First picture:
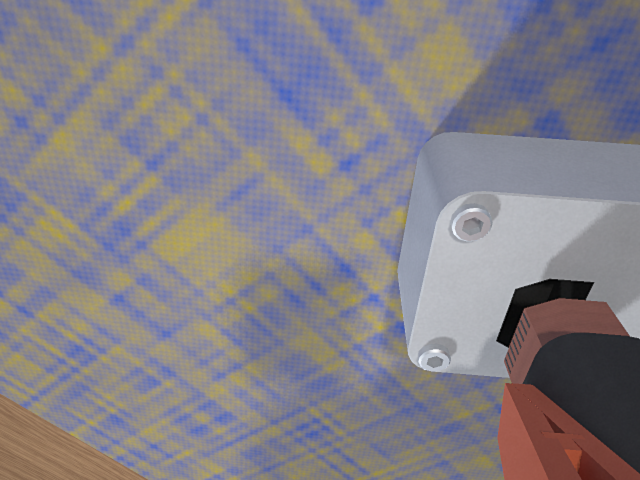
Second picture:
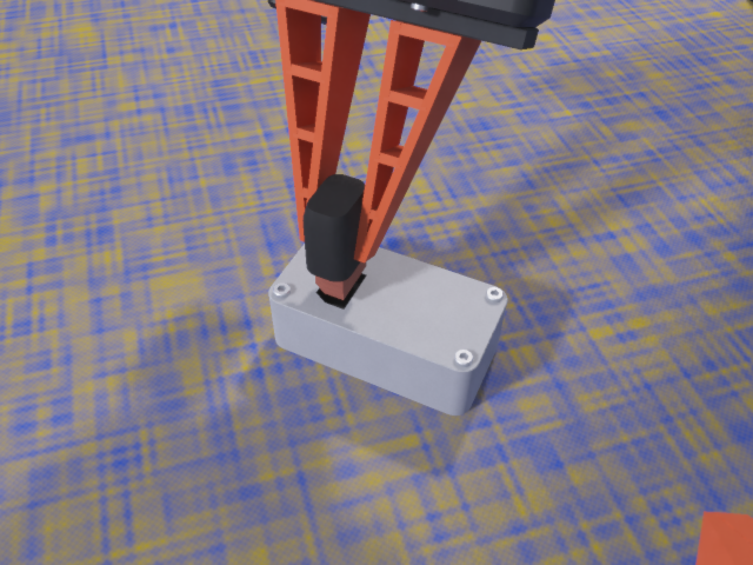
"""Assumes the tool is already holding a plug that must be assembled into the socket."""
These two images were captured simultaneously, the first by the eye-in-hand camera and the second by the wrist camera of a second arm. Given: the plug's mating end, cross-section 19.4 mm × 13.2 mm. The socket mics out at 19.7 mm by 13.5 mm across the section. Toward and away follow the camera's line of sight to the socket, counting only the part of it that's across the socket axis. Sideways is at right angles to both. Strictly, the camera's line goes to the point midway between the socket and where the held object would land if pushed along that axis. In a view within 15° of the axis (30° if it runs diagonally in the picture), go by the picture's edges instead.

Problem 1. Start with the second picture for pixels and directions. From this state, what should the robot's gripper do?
It's lined up and straight, so slide it straight in.
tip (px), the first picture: [548, 337]
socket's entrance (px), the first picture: [540, 318]
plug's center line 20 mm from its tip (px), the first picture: [597, 435]
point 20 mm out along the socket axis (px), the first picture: [583, 406]
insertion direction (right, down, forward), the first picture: [0.06, -0.55, 0.83]
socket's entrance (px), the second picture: [340, 286]
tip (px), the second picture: [339, 277]
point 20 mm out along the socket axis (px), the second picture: [338, 248]
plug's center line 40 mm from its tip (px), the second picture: [336, 195]
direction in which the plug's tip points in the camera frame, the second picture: [-0.01, 0.68, 0.73]
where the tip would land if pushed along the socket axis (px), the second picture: [339, 286]
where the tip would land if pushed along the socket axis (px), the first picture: [539, 319]
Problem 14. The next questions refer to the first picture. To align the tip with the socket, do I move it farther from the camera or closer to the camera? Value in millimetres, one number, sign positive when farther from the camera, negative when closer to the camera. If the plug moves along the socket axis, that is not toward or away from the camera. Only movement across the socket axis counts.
-0.1
